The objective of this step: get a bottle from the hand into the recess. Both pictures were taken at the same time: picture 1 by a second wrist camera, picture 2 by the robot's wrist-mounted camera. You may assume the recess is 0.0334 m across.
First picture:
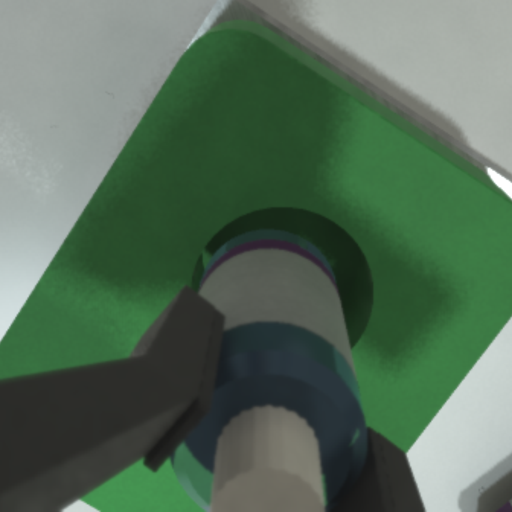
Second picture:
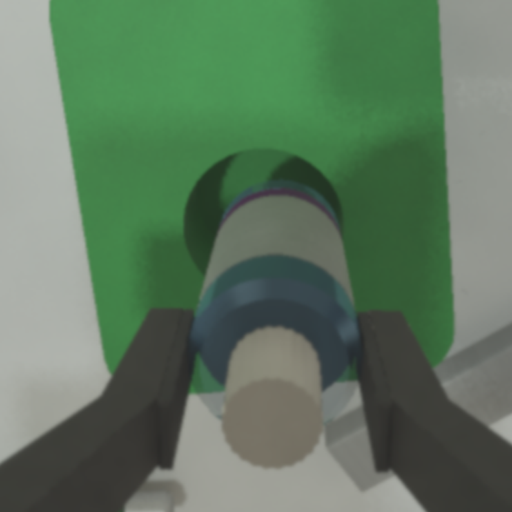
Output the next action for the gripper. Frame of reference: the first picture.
It's lined up and straight, so push it straight in.
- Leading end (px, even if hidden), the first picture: (268, 290)
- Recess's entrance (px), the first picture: (282, 295)
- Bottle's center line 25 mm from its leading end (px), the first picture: (268, 356)
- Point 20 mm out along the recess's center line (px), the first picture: (283, 344)
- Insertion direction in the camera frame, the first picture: [0.00, -0.21, 0.98]
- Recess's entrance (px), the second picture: (263, 226)
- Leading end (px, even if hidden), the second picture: (279, 234)
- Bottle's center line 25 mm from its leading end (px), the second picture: (277, 288)
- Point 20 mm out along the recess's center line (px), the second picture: (260, 266)
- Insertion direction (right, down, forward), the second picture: [0.01, -0.20, 0.98]
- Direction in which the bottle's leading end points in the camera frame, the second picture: [0.02, -0.20, 0.98]
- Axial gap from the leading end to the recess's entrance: 3.6 mm
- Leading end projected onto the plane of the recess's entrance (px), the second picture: (279, 227)
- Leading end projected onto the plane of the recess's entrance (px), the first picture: (268, 283)

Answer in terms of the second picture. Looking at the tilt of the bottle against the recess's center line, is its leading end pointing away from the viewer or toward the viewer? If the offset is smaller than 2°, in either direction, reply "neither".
neither
